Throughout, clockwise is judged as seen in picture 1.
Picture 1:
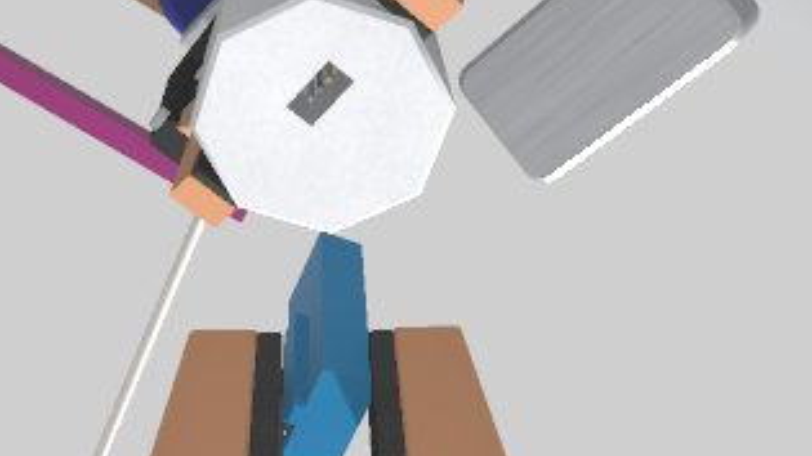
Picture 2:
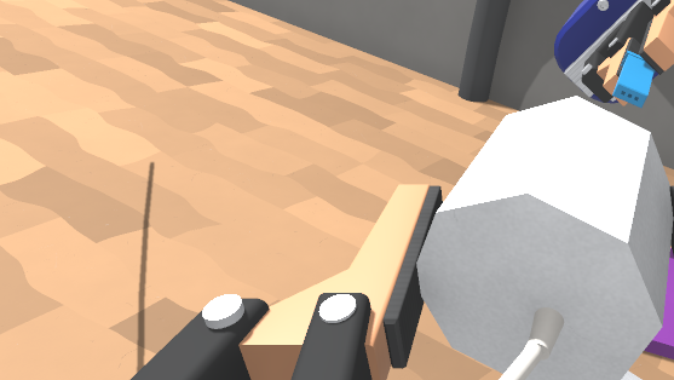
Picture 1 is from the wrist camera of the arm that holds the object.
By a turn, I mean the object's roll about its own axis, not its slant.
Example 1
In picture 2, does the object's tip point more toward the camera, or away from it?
toward

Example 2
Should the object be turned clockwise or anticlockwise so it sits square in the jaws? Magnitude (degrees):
22.4° anticlockwise

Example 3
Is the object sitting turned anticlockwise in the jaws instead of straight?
no
